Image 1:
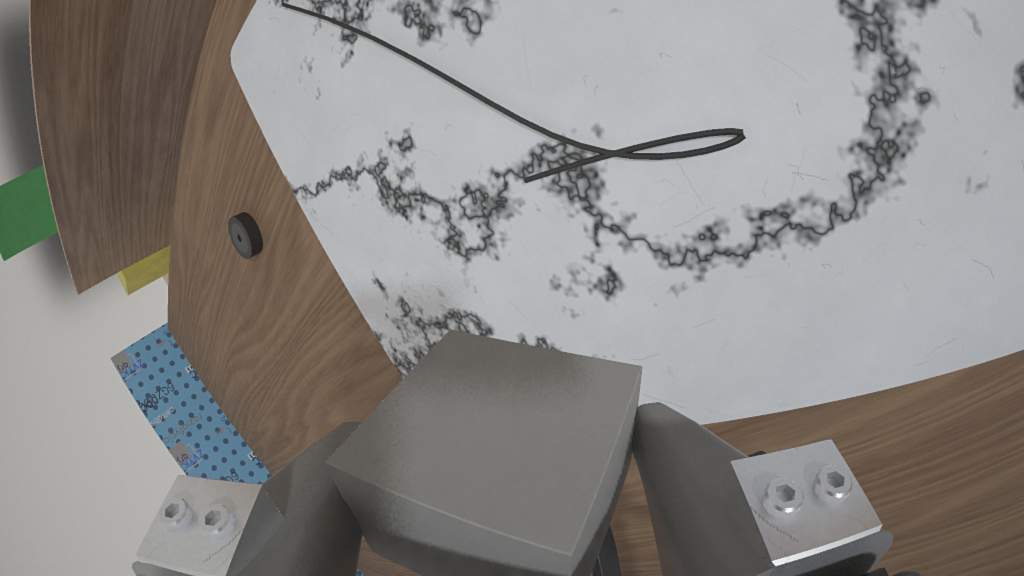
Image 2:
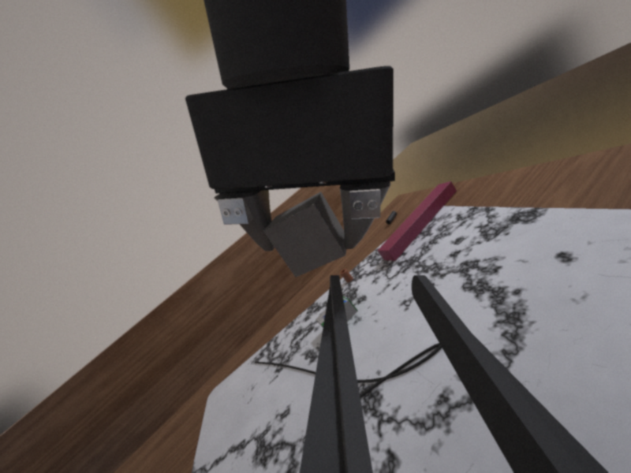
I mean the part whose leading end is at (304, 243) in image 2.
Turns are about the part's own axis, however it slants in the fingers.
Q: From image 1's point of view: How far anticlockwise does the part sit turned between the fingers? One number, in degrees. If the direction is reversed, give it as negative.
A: -25
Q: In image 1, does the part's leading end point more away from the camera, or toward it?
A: away
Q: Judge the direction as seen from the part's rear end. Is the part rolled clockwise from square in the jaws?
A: yes
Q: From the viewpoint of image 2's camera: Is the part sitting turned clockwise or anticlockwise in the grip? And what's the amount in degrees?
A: 25° anticlockwise
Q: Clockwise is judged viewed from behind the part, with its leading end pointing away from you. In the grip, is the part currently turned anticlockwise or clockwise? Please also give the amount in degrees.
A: 25° clockwise
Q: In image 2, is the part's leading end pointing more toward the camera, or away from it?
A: toward
